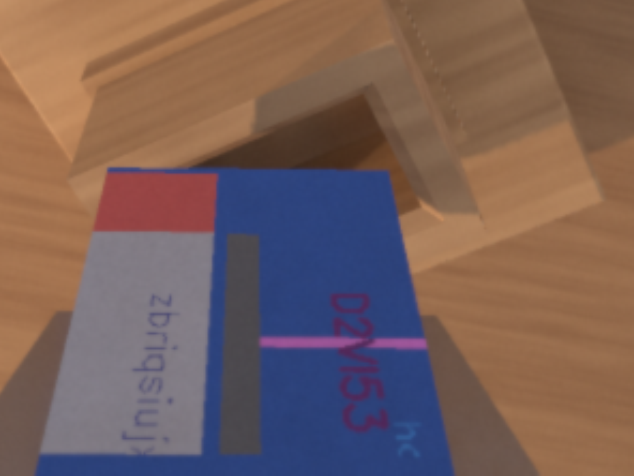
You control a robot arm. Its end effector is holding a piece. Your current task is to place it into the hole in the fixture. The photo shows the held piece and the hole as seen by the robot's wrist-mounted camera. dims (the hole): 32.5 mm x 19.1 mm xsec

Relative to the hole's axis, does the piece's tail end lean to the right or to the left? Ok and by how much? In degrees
0°

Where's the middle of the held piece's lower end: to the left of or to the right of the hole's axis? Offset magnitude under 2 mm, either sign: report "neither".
left

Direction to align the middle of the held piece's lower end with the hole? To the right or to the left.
right

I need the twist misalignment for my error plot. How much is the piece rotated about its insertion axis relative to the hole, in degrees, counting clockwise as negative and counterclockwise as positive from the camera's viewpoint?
-27°

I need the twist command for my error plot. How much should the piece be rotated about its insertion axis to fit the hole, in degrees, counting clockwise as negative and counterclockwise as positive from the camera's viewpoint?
27°

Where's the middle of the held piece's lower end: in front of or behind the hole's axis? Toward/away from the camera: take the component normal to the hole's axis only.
in front

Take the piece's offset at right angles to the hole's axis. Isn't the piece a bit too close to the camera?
Yes

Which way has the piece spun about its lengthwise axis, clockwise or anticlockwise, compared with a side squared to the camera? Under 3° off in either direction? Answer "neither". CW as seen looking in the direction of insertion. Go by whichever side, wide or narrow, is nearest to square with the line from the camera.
neither

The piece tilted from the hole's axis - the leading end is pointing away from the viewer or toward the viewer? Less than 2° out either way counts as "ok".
toward

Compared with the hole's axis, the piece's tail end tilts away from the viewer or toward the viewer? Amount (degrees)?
away, 3°

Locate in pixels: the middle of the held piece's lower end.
[247, 231]

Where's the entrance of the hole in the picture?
[280, 207]

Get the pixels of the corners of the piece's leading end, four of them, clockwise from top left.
[107, 166], [388, 169], [376, 292], [116, 289]

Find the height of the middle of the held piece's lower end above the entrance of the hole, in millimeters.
9.7 mm

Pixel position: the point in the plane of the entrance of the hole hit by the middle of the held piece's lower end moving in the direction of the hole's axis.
[248, 182]
